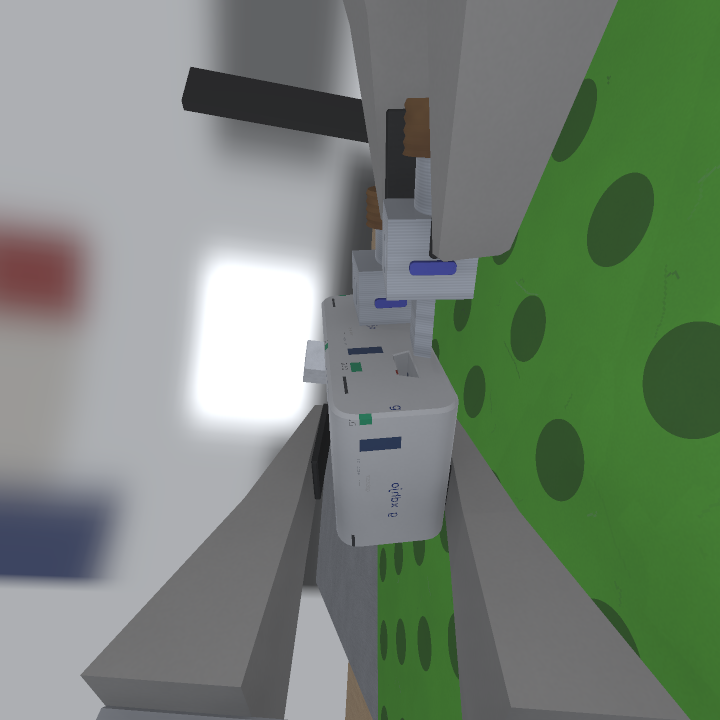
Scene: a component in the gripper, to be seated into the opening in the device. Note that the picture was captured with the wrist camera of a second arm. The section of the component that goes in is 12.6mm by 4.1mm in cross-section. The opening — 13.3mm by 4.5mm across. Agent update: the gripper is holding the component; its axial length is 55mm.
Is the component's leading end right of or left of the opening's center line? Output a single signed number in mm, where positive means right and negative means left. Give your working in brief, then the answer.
Tip at (419,346), opening at (405,363)
Gap along the axis ≈ 4.0 mm
Pushed straight in, it lands at (418,359)
Its miss has a component of 13.0 px right
Scale that way ≈ 3.84 px/mm
Offset = 13.0 / 3.84 = 3.4 mm
Answer: 3.4

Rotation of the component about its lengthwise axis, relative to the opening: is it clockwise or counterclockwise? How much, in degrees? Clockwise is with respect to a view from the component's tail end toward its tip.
6 degrees clockwise

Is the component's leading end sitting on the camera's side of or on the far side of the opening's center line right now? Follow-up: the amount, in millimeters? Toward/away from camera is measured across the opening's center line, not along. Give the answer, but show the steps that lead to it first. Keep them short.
Tip at (419,346), opening at (405,363)
Gap along the axis ≈ 4.0 mm
Pushed straight in, it lands at (418,359)
Its miss has a component of 4.9 px away from the camera
Scale that way ≈ 1.94 px/mm
Offset = 4.9 / 1.94 = 2.5 mm
Answer: 2.5 mm to the far side

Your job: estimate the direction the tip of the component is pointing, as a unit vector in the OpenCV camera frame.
[0.02, 0.86, 0.52]
